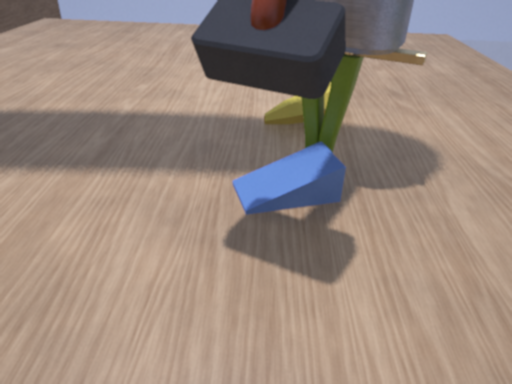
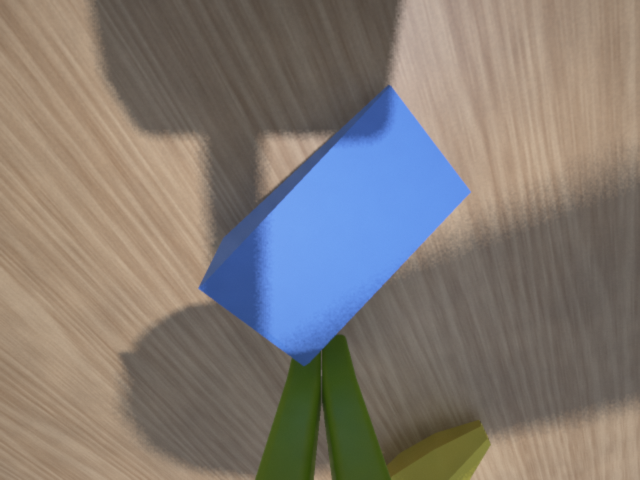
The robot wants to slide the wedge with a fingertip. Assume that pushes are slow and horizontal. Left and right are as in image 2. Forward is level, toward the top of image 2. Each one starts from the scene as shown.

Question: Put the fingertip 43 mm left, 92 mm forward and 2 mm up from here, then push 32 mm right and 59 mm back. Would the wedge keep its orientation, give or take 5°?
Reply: No.

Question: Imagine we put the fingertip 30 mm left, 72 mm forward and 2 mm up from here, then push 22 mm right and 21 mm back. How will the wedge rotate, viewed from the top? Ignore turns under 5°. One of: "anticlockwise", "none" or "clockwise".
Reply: none

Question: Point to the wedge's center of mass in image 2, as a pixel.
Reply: [320, 245]

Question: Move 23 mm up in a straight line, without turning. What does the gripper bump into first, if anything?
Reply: Nothing

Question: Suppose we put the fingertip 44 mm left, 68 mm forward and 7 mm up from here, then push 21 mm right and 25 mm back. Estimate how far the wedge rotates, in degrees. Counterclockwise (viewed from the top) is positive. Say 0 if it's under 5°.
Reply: 17

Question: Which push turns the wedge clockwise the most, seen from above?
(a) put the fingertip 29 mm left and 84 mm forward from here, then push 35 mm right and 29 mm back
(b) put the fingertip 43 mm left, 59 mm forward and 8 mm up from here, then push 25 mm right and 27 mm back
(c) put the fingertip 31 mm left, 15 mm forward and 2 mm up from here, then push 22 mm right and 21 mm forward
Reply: (a)
